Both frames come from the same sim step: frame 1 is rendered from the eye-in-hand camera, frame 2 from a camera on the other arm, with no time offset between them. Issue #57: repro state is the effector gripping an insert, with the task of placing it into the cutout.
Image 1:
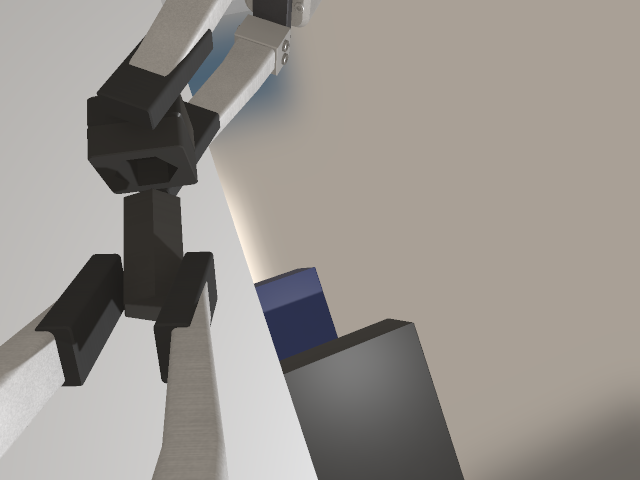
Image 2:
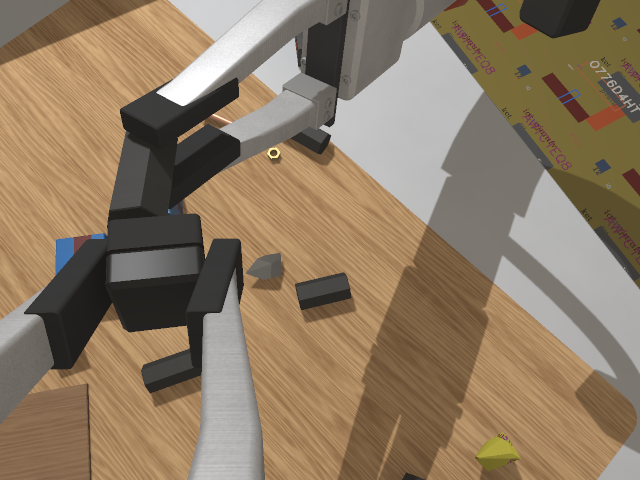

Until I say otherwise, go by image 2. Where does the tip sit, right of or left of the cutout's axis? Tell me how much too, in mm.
7.5 mm left
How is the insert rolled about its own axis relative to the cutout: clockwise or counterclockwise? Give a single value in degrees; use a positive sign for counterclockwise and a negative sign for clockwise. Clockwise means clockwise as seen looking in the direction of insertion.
15.2
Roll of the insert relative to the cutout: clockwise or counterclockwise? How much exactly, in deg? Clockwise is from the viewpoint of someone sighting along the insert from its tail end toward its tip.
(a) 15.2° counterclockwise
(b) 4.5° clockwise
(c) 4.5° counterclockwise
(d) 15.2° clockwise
a
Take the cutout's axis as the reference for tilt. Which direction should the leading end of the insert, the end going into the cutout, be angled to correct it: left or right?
right
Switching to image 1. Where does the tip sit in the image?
(152, 205)
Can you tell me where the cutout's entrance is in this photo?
(146, 172)
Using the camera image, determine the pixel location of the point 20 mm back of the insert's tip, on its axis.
(153, 255)
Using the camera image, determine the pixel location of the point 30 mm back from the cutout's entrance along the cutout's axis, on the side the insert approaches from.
(150, 254)
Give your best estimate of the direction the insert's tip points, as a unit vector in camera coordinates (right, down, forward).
[-0.16, -0.87, 0.47]
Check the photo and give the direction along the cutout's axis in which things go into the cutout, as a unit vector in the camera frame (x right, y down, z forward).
[-0.16, -0.93, 0.34]
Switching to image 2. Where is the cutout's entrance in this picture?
(160, 244)
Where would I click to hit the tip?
(136, 225)
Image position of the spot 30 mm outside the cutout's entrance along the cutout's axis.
(158, 175)
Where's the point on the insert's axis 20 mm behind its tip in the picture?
(144, 180)
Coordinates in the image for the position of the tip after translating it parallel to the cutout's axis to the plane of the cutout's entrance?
(136, 246)
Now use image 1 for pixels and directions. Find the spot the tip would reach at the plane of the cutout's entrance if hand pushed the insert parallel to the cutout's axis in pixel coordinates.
(151, 182)
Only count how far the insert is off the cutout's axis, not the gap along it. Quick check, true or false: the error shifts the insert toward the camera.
False
